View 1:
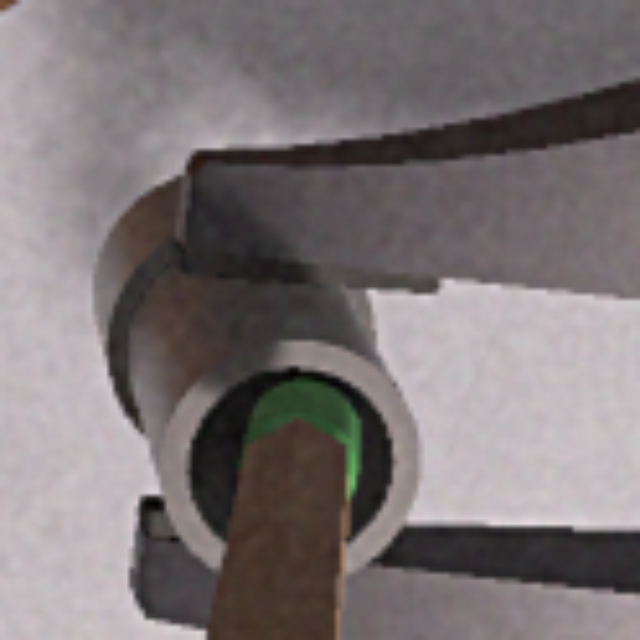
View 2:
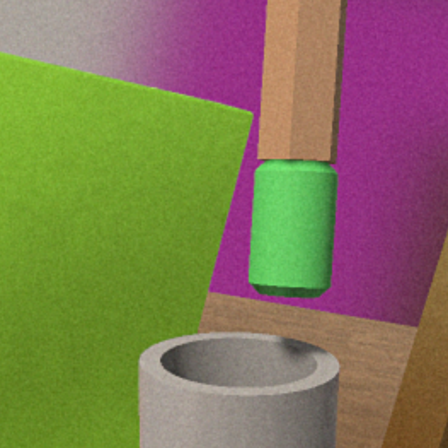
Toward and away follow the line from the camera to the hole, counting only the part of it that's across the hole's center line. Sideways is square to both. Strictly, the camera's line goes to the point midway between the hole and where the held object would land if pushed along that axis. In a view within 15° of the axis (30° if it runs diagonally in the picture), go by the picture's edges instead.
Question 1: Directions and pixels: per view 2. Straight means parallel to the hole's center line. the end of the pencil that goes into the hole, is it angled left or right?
left
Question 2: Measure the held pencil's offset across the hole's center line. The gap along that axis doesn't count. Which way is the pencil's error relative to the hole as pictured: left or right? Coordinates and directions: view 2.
Right
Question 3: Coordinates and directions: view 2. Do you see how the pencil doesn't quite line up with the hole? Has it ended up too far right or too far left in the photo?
It's ended up too far right.
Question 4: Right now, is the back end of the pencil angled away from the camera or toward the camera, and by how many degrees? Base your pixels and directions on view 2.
Away from the camera, 10.5 degrees
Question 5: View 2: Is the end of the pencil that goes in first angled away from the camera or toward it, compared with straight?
toward
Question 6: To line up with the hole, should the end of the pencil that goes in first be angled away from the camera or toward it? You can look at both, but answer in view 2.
away
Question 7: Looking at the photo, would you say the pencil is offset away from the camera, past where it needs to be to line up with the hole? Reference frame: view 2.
Yes
